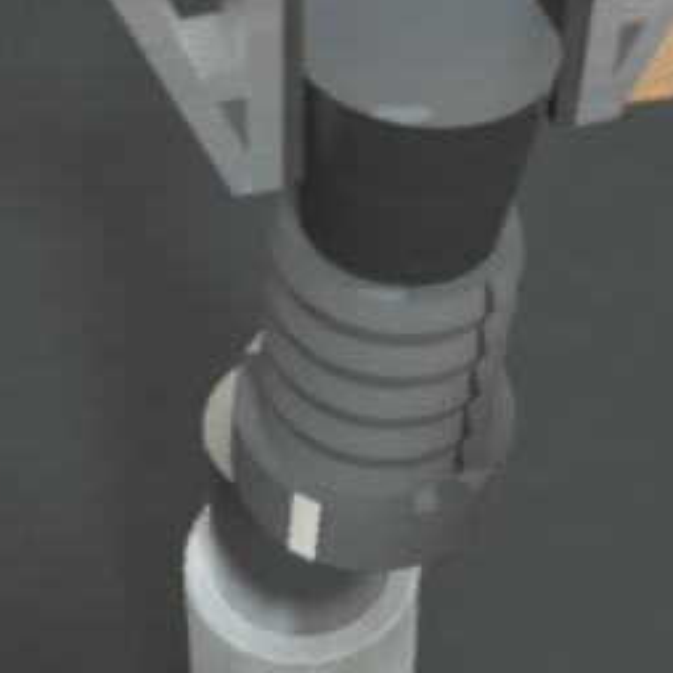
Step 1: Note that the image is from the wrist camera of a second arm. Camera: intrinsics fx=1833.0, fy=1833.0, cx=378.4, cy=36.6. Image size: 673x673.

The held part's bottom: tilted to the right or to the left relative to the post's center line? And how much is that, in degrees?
4° left
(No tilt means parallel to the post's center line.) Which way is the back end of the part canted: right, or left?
It's canted right.
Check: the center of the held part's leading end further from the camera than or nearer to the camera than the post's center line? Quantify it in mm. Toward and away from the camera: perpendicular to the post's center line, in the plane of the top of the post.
11.3 mm nearer
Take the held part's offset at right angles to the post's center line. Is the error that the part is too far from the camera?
No
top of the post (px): (301, 422)
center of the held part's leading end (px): (366, 456)
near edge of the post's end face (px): (299, 503)
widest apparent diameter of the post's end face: 195 px
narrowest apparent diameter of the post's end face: 154 px
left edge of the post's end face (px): (203, 421)
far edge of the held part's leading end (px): (366, 352)
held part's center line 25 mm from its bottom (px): (386, 312)
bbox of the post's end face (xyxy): [204, 347, 398, 503]
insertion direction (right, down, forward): [-0.02, 0.77, 0.63]
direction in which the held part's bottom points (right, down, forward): [-0.09, 0.78, 0.62]
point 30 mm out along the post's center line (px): (300, 256)
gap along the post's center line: 7.7 mm
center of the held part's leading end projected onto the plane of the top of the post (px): (365, 496)
